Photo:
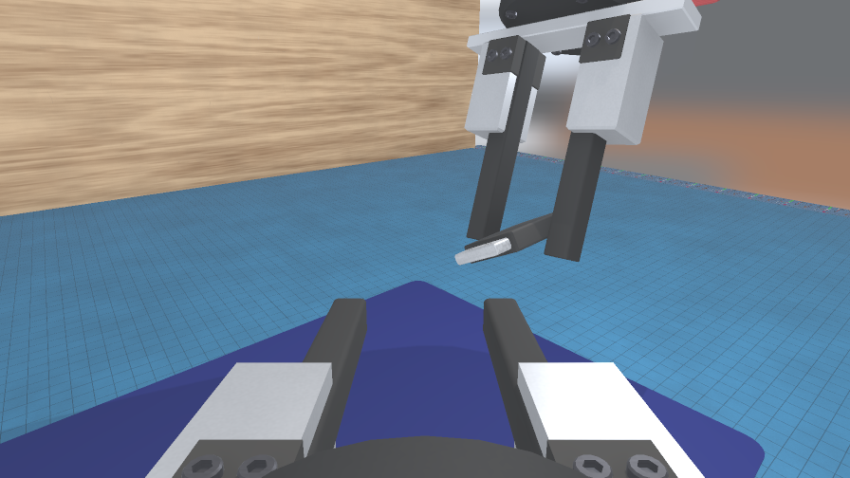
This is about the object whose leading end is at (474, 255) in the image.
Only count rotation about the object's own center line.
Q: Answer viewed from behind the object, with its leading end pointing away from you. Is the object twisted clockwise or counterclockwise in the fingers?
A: Clockwise
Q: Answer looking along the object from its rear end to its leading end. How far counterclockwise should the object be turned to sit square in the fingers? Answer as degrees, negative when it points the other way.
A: 23.5
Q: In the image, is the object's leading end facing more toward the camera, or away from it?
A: Toward
